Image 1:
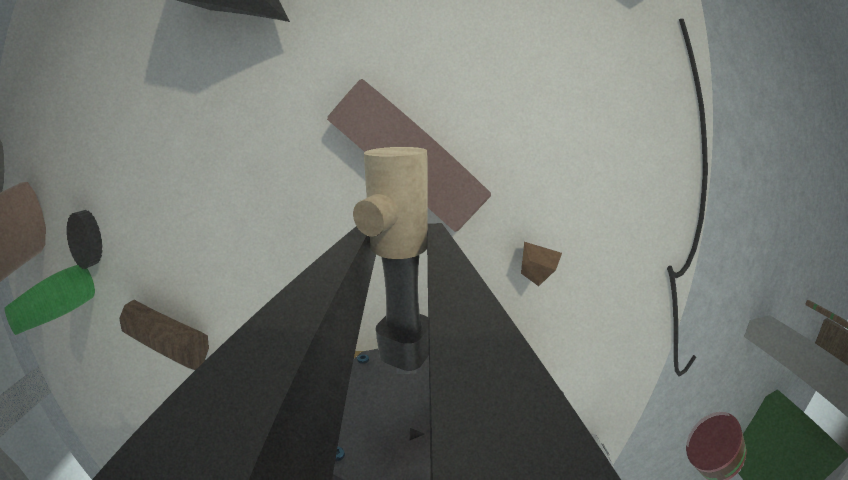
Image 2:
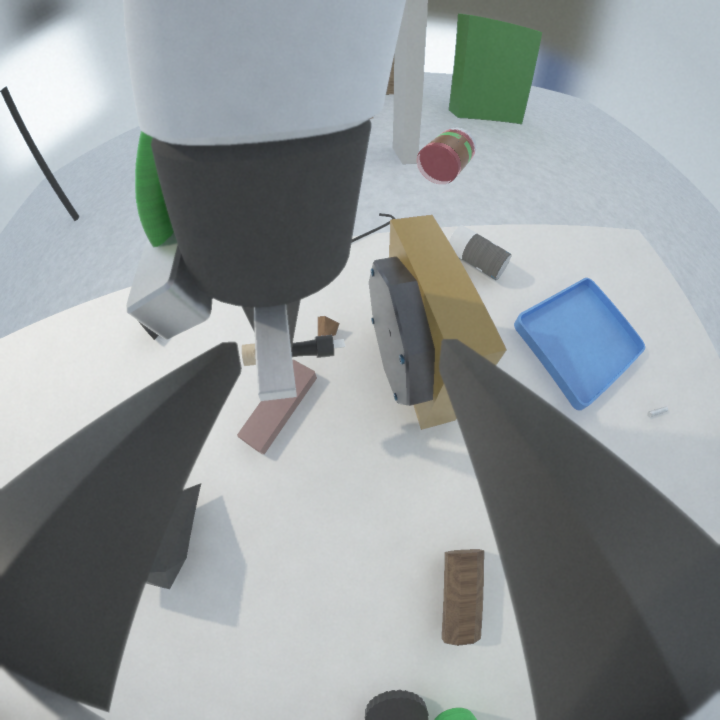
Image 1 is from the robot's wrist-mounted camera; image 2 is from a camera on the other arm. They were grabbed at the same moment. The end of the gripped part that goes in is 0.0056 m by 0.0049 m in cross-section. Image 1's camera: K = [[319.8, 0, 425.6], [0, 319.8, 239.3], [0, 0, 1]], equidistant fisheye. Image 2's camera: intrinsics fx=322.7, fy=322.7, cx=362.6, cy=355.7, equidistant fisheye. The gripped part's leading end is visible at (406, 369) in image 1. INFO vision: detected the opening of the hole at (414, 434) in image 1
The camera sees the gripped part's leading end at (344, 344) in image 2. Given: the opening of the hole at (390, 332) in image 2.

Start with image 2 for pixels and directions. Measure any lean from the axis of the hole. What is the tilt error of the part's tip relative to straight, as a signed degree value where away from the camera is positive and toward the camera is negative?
+8°
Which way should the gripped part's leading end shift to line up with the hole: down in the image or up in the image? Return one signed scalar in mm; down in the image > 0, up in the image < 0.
-1
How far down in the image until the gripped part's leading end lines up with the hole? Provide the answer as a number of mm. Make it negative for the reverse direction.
-1
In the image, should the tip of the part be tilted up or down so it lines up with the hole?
up
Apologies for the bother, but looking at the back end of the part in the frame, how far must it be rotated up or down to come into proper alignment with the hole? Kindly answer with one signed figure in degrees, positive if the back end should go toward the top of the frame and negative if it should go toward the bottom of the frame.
-6°
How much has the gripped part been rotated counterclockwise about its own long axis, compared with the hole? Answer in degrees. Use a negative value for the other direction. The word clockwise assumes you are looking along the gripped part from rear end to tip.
-27
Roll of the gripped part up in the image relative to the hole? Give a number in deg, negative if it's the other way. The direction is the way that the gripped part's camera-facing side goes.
-27
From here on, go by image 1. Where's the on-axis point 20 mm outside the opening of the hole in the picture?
(412, 391)
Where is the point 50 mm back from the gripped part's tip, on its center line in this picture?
(397, 200)
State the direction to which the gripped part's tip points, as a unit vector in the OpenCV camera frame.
[0.01, 0.91, 0.42]
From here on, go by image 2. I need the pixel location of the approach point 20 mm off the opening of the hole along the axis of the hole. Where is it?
(357, 339)
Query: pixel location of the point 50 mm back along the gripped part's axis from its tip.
(260, 353)
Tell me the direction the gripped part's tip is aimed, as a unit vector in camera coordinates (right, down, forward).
[0.97, -0.11, 0.23]
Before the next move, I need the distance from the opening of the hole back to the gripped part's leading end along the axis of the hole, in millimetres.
29 mm
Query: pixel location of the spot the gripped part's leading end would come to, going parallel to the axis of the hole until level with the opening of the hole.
(390, 334)
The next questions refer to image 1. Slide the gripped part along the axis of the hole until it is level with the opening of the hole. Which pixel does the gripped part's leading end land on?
(411, 433)
